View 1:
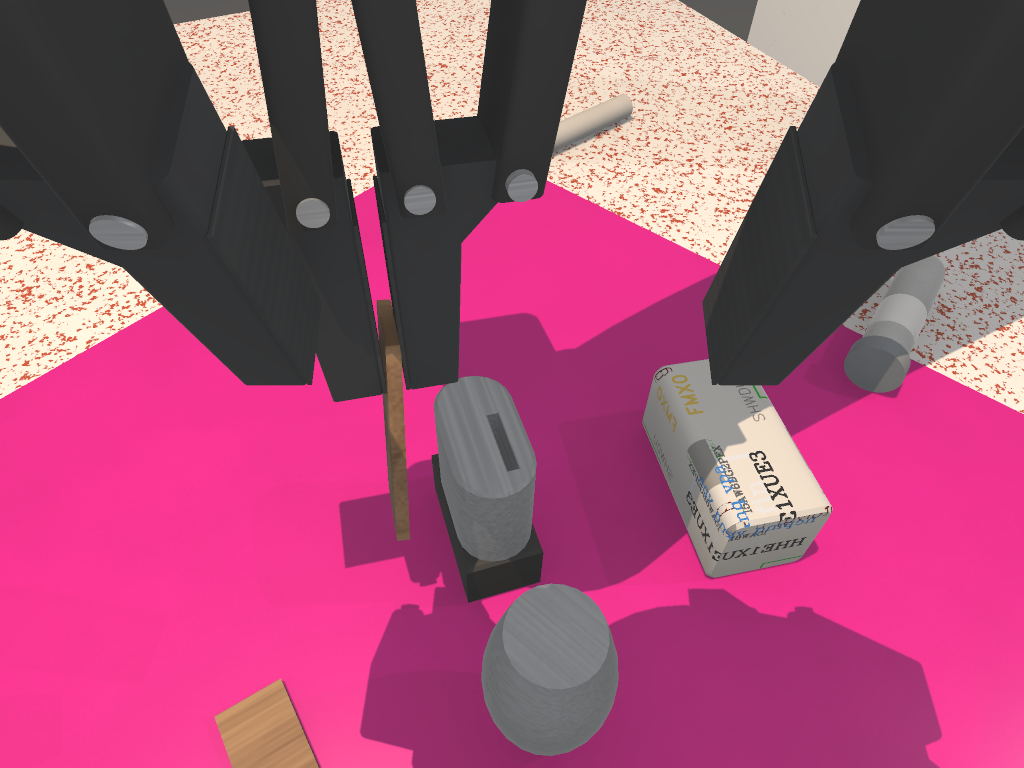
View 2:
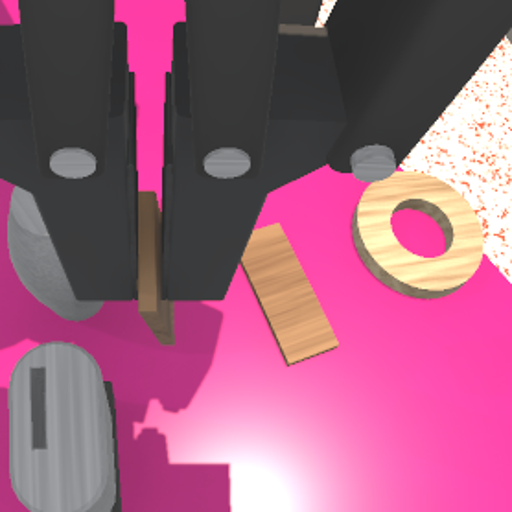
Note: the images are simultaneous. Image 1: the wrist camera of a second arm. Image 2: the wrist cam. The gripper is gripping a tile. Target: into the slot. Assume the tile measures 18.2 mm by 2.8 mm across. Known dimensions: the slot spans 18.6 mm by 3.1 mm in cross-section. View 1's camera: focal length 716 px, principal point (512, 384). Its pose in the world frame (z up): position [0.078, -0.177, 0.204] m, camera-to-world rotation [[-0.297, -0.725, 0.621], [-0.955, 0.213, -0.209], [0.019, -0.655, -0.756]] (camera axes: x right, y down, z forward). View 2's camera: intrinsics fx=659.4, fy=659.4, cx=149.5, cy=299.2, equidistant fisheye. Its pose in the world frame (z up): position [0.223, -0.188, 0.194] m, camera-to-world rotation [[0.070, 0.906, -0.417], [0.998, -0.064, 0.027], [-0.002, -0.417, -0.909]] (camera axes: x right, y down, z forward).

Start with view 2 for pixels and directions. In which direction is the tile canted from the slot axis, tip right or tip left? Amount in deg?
right, 8°
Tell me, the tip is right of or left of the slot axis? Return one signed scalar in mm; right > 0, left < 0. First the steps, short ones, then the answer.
Tip at (167, 303), slot at (38, 407)
Gap along the axis ≈ 9.5 mm
Pushed straight in, it lands at (166, 320)
Its miss has a component of 144.0 px right
Scale that way ≈ 4.45 px/mm
Offset = 144.0 / 4.45 = 32.4 mm
=> 32.4
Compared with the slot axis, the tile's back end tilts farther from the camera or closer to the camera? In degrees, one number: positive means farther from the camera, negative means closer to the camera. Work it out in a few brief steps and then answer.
If it were straight, the tile would be seen about 24° from end-on
It's seen about 10° from end-on
Its back end leans 24 - 10 = 14° closer to the camera, so its tip points farther from the camera
=> -14
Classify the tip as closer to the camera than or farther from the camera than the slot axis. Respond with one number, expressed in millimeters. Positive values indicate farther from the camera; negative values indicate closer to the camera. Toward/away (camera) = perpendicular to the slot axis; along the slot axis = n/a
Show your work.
View 2: tip at (167, 303), slot at (38, 407)
View 1: tip at (398, 511), slot at (502, 440)
Let g be the gap along the axis, d the offset away from view 2's camera, and s the offset to the right in view 2
s ≈ 32.3 mm
In view 2 it looks 4.6 mm out along the axis: 0.31 g + 0.89 d - 0.34 s = 4.6
In view 1 it looks -16.0 mm out along the axis: 0.59 g - 0.72 d - 0.35 s = -16.0
Solving: g = 9.4 mm, d = 14.2 mm
=> 14.2
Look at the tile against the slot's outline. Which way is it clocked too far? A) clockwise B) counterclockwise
A
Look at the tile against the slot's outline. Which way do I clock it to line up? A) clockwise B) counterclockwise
B
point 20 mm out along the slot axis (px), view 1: (503, 390)
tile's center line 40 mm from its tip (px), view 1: (390, 358)
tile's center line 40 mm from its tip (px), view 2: (151, 261)
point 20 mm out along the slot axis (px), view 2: (21, 379)
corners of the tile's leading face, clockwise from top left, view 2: (160, 262), (173, 262), (174, 345), (161, 345)
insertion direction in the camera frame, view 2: [0.00, 0.42, 0.91]
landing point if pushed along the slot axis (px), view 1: (402, 532)
